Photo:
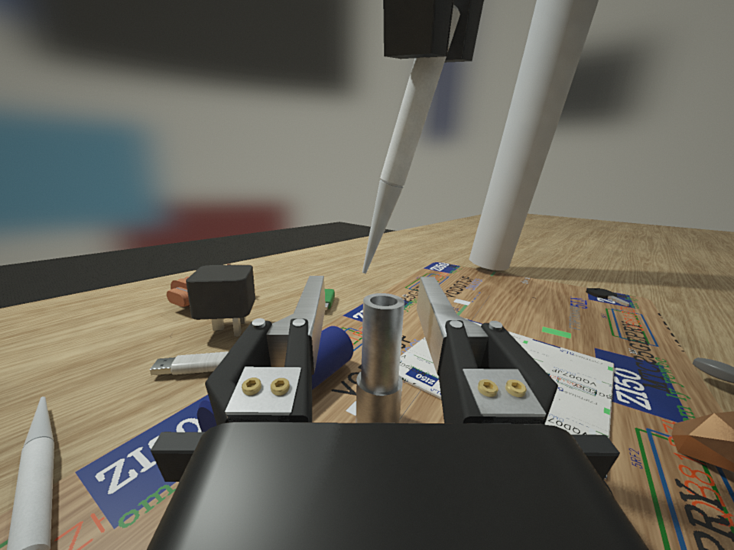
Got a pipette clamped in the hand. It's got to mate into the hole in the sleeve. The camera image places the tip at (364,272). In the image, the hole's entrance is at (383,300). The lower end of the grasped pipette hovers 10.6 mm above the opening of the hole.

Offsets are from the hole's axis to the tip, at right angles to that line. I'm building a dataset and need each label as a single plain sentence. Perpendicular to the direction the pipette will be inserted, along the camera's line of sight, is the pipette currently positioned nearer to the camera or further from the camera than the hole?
It is positioned further from the camera.
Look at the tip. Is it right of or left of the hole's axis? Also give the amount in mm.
left, 9.2 mm
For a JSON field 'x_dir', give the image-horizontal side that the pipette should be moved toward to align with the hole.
right
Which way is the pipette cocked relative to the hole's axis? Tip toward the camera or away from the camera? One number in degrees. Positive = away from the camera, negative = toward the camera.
7.1
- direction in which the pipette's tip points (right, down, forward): [-0.26, 0.87, 0.42]
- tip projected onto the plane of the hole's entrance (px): (363,294)
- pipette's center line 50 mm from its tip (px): (399,158)
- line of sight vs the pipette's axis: 65.8°
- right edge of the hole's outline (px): (397,301)
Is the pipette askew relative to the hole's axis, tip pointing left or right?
left
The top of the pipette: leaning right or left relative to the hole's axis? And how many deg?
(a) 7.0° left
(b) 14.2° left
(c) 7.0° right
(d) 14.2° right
d
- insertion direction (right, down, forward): [-0.02, 0.95, 0.31]
